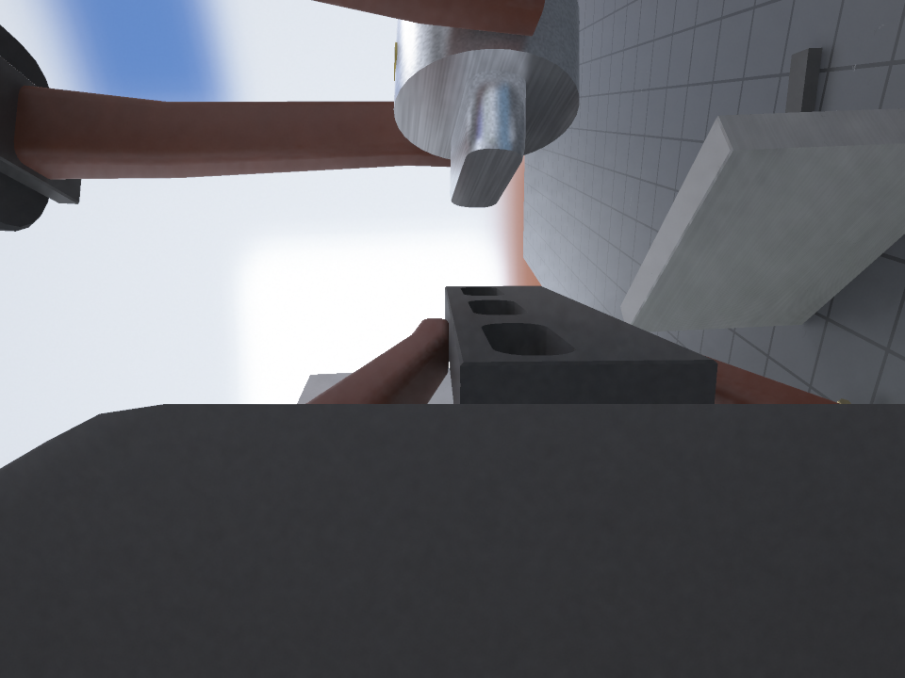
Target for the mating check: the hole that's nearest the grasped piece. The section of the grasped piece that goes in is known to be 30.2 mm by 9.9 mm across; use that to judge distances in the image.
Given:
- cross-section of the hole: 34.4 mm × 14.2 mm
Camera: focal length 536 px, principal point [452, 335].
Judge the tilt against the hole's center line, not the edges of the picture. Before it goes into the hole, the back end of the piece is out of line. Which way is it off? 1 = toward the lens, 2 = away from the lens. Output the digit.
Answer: 2
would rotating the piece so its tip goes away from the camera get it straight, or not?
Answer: yes
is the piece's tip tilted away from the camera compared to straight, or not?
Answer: no
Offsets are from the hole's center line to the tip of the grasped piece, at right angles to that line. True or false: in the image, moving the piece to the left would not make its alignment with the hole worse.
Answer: False
